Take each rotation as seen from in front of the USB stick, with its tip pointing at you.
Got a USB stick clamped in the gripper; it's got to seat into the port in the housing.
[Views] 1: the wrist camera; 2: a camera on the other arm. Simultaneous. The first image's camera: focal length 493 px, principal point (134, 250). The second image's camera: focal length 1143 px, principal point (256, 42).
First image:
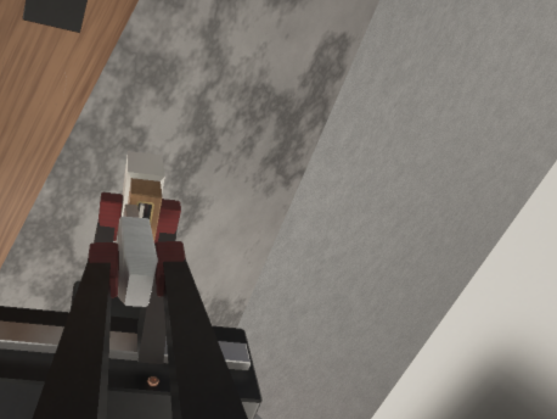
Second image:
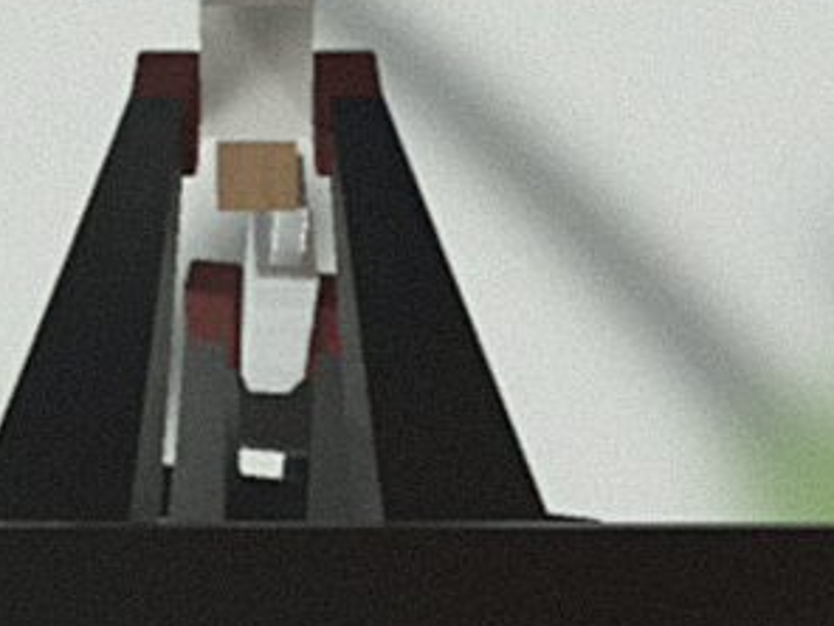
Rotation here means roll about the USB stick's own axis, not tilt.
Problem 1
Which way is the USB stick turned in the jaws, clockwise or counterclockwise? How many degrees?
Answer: 9° counterclockwise
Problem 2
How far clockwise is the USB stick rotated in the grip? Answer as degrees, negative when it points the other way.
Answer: -9
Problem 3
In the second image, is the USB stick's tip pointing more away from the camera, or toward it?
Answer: toward
